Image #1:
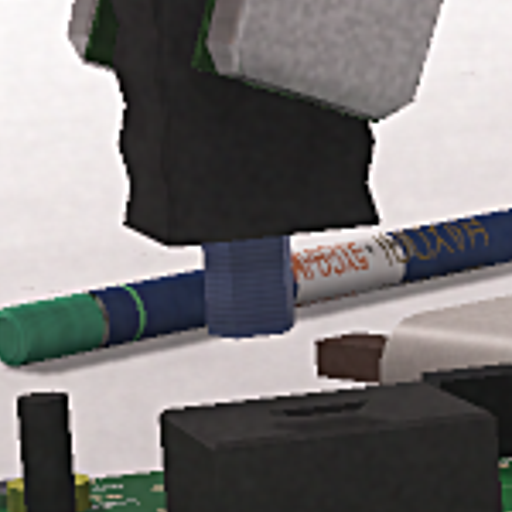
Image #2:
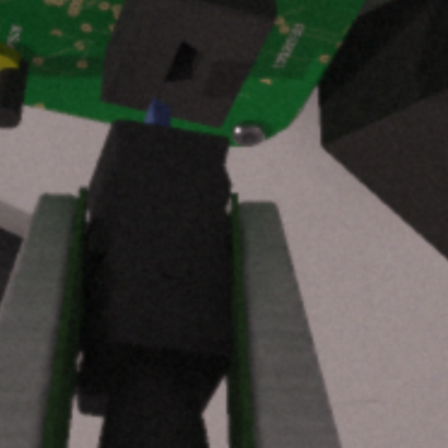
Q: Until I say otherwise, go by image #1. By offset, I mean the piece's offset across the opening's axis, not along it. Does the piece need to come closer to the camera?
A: Yes.
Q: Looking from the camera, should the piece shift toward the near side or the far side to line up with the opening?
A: Near side
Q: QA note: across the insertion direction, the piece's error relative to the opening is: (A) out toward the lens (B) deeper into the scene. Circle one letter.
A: B
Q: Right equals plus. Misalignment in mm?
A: -4.1 mm
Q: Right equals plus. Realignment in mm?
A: 4.1 mm
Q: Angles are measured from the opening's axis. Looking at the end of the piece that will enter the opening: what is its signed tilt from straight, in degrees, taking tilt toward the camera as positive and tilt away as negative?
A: -2°
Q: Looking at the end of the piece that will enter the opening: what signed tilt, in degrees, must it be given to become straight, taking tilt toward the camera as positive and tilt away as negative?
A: 2°
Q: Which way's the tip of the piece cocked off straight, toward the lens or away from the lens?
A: Away
